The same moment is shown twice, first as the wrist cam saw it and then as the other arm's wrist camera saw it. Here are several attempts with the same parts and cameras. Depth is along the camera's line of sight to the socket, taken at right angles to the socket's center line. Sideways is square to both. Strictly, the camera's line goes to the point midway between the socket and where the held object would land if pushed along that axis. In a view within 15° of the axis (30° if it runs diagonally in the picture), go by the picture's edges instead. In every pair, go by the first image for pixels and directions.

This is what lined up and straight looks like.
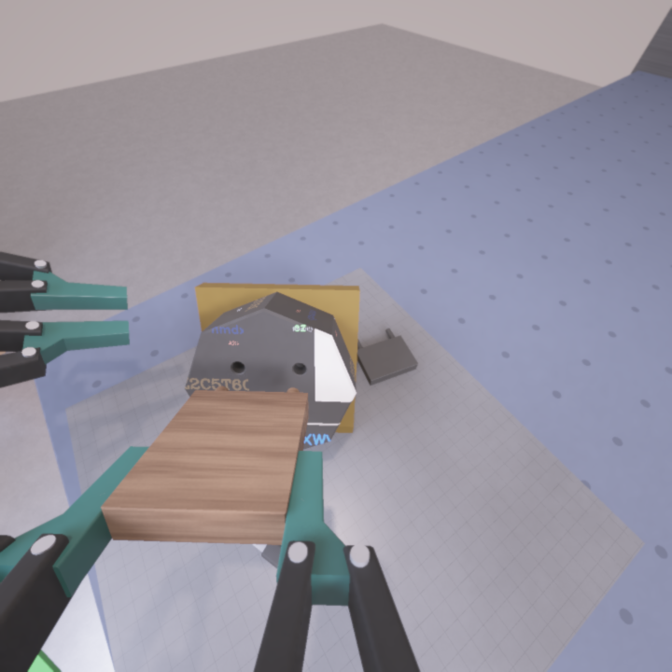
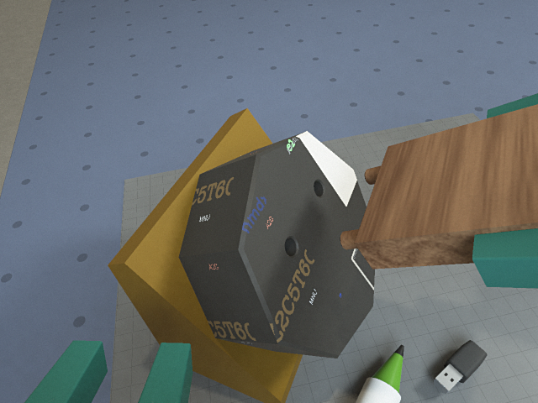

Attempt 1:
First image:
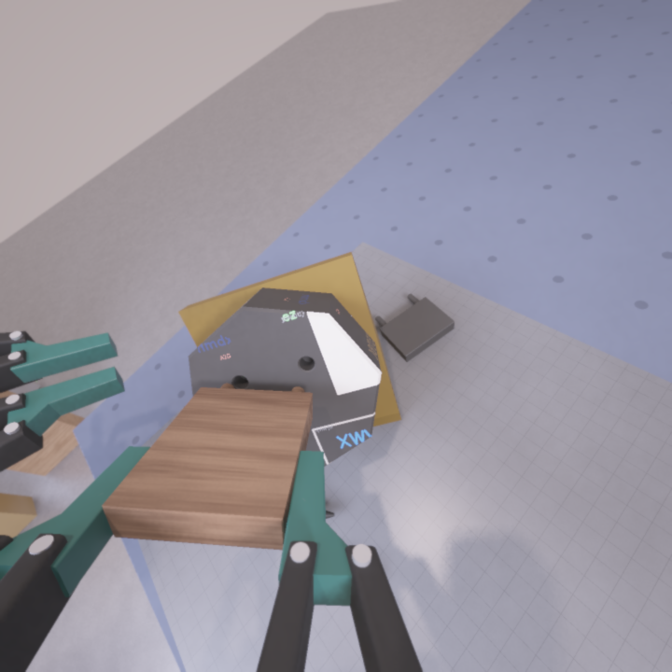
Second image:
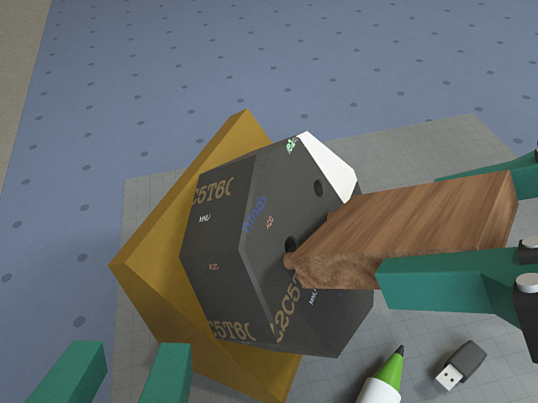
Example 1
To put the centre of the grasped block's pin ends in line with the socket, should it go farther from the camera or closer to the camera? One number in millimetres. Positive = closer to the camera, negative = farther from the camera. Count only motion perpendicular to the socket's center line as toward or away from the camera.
10.1

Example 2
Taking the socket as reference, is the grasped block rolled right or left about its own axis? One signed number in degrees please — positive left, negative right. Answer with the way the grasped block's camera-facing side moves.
-19

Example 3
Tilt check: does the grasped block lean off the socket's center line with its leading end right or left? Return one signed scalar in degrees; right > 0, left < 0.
1

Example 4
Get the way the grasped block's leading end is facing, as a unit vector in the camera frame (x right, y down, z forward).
[0.06, -0.40, 0.92]

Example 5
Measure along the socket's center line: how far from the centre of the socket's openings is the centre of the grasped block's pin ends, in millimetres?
1.2 mm

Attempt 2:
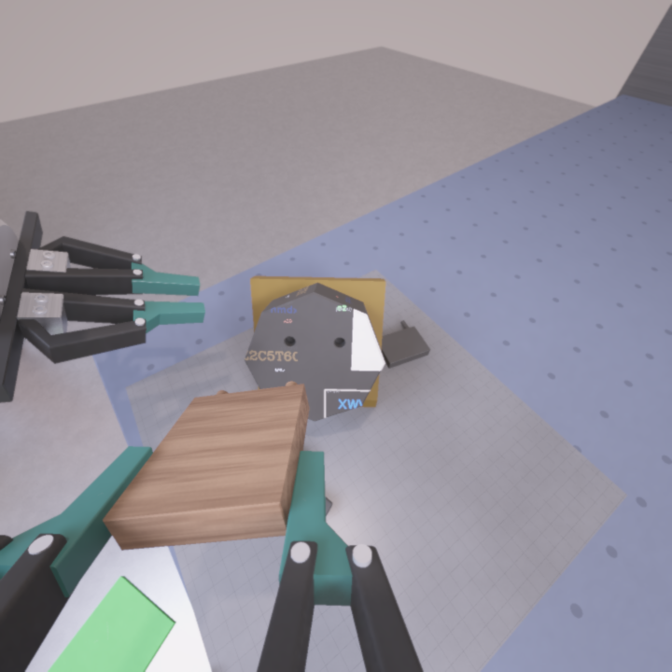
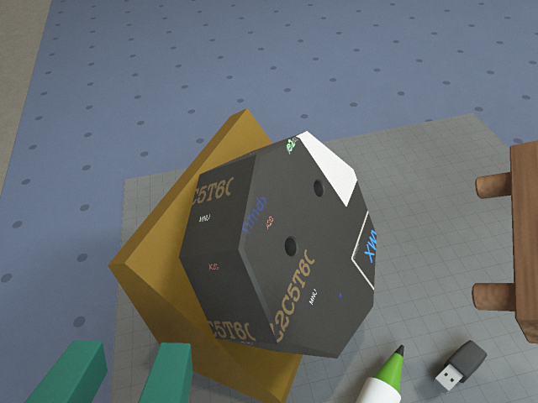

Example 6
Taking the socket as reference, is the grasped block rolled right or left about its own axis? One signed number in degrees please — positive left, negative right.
10

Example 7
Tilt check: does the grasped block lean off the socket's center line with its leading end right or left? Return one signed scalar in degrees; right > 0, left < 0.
-1

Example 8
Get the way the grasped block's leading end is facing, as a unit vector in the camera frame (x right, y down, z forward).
[0.01, -0.39, 0.92]

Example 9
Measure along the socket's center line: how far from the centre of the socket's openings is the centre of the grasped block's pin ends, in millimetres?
69.7 mm

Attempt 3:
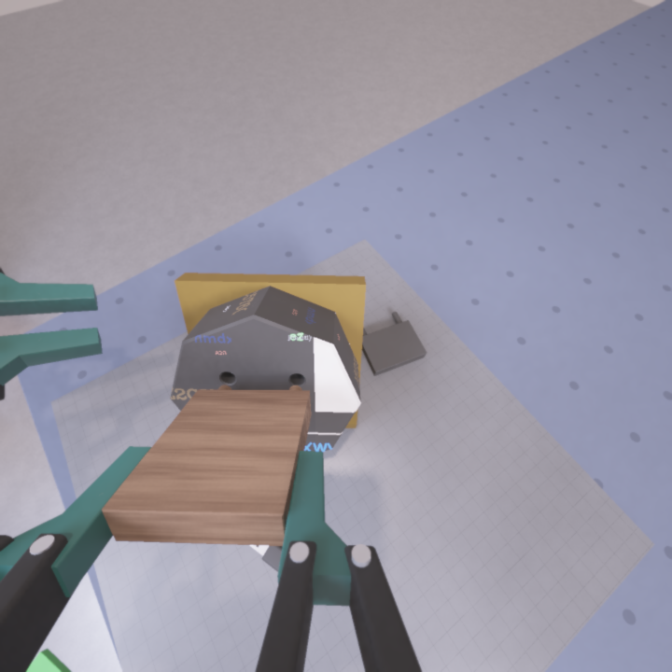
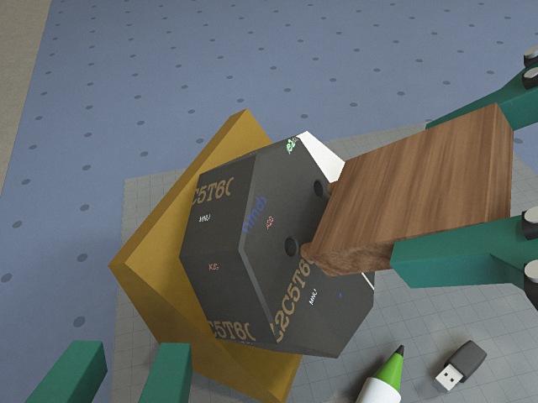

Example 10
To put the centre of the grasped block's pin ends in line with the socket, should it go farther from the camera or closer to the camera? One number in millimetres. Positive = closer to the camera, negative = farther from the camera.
2.9

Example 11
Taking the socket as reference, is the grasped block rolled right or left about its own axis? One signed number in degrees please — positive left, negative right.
2

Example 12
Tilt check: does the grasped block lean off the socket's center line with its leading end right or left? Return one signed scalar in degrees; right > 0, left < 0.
4

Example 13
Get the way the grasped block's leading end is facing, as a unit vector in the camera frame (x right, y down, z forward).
[0.04, -0.40, 0.92]

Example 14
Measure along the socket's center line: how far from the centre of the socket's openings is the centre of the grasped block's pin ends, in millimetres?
4.8 mm

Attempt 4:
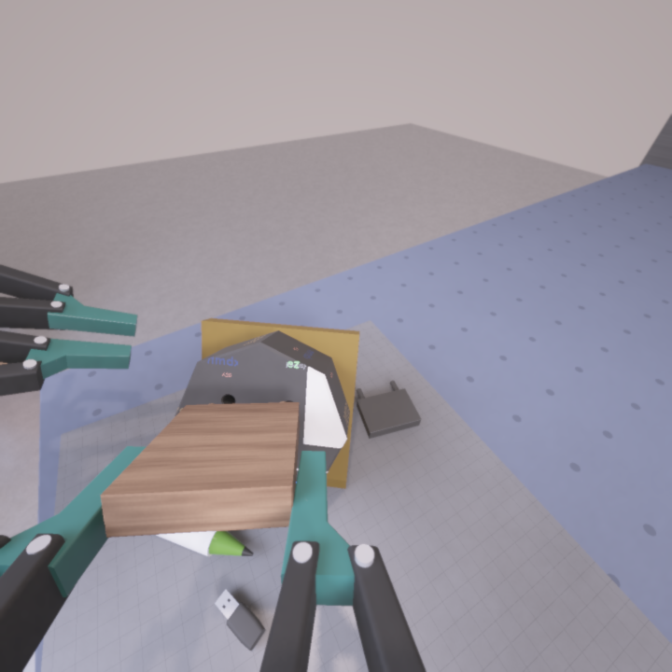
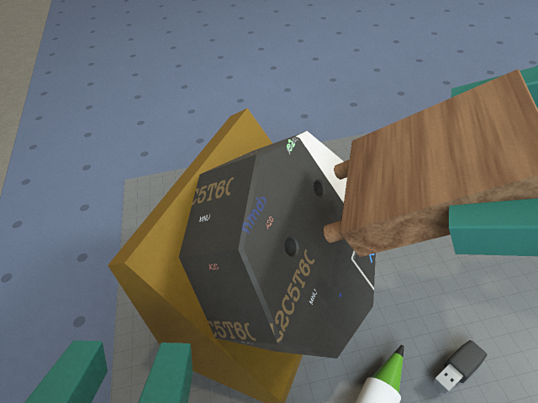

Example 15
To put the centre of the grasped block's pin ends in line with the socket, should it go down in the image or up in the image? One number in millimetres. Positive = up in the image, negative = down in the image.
-5.2

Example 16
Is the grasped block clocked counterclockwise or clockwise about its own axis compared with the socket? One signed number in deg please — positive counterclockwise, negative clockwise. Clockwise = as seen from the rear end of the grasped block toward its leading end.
4

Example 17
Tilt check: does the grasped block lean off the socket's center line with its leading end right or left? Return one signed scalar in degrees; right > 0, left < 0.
-10

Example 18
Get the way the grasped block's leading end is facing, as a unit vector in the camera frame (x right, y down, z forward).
[-0.08, -0.18, 0.98]

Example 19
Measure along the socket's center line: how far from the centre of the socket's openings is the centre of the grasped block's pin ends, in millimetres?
16.5 mm

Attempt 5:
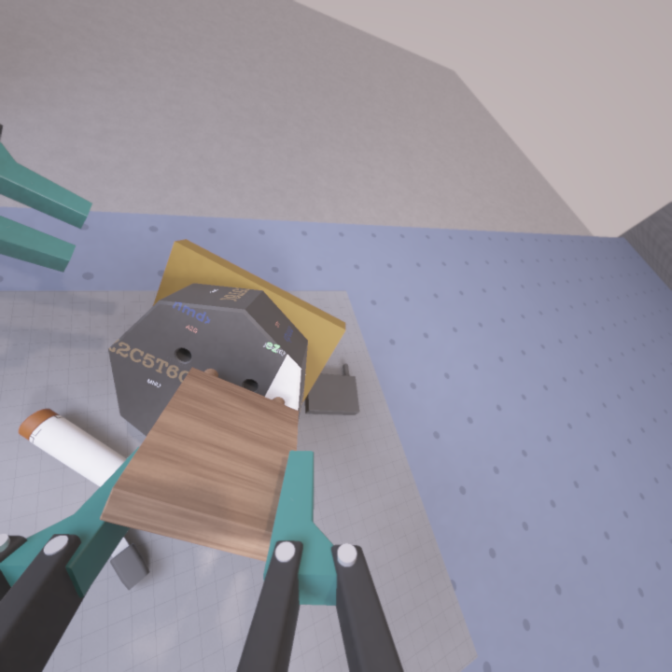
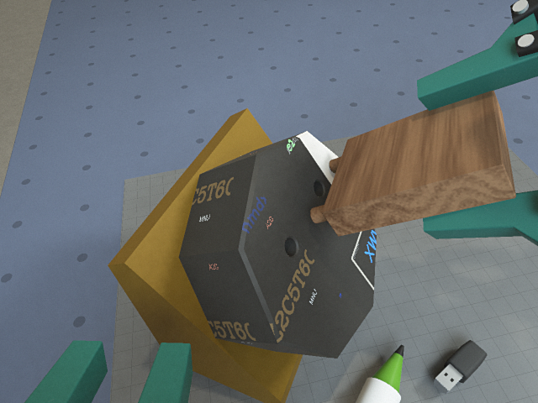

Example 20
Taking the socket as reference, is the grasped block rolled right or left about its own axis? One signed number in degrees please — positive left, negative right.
-2

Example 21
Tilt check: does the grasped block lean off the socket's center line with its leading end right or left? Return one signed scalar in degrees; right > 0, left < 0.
-6

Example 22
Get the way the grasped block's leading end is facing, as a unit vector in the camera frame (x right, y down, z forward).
[-0.08, -0.42, 0.90]

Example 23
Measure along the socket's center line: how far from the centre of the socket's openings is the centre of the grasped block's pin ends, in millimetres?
2.7 mm
